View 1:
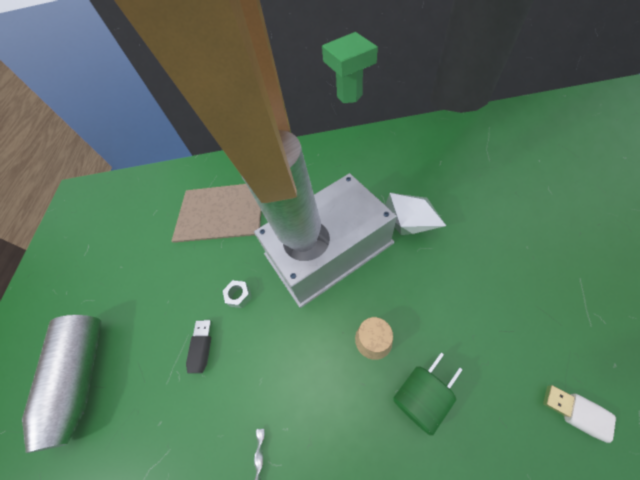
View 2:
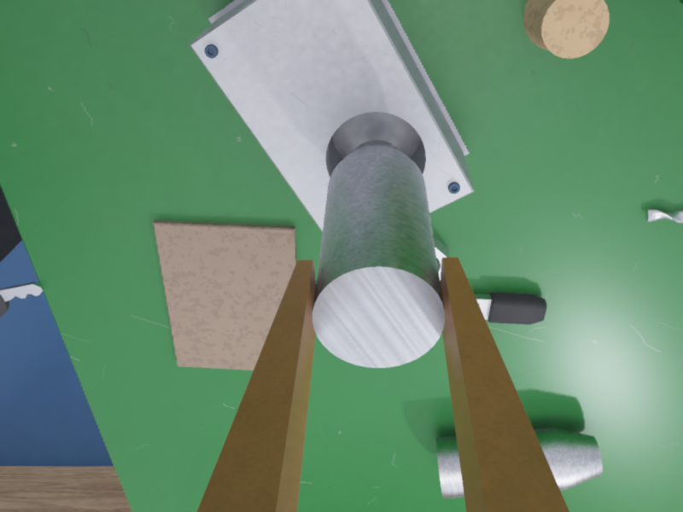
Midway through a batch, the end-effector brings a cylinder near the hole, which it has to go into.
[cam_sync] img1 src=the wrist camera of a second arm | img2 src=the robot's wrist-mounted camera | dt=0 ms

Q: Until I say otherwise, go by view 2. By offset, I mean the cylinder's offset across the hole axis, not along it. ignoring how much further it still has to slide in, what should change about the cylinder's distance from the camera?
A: make it closer
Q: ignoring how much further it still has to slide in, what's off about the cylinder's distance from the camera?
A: it's too far
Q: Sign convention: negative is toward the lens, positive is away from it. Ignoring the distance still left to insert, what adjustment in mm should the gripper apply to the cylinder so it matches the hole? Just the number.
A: -2
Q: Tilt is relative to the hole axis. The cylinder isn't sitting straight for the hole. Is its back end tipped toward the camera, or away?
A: Away
